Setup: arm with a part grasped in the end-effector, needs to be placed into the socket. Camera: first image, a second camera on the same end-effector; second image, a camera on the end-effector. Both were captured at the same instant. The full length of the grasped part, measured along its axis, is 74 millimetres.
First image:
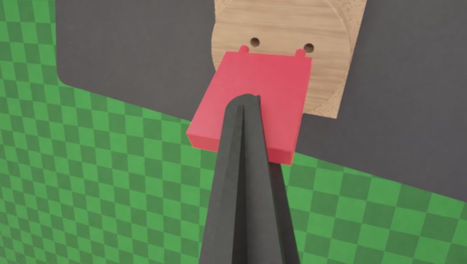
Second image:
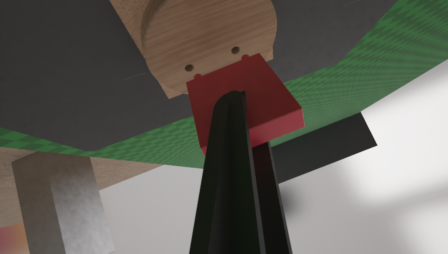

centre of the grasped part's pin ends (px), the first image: [272, 50]
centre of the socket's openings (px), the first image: [281, 45]
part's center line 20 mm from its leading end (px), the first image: [264, 72]
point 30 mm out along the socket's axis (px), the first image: [269, 64]
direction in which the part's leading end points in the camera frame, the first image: [0.29, -0.79, 0.55]
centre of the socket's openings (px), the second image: [212, 59]
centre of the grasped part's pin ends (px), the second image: [221, 67]
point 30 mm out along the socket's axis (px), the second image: [225, 89]
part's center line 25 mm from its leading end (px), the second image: [230, 85]
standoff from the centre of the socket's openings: 10.3 mm
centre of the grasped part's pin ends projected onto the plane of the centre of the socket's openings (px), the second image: [217, 57]
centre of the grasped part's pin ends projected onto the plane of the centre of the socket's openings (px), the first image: [275, 44]

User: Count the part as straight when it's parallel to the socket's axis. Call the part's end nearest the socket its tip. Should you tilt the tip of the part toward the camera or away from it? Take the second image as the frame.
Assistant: toward

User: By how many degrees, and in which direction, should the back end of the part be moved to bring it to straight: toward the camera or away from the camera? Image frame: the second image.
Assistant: 17°, away from the camera

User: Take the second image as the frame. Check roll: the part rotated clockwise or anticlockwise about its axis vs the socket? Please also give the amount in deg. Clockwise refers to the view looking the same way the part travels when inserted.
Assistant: 2° anticlockwise

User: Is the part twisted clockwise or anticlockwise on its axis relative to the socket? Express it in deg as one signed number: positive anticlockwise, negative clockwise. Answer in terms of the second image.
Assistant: 2

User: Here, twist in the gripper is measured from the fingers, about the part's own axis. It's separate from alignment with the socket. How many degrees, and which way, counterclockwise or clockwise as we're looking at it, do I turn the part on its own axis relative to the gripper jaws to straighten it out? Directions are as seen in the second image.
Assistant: 16 degrees counterclockwise

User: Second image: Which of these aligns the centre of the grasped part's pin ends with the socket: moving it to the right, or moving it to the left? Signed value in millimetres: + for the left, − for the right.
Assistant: 3.3

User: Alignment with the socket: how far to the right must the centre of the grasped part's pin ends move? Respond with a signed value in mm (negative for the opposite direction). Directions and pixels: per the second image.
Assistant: -3.3
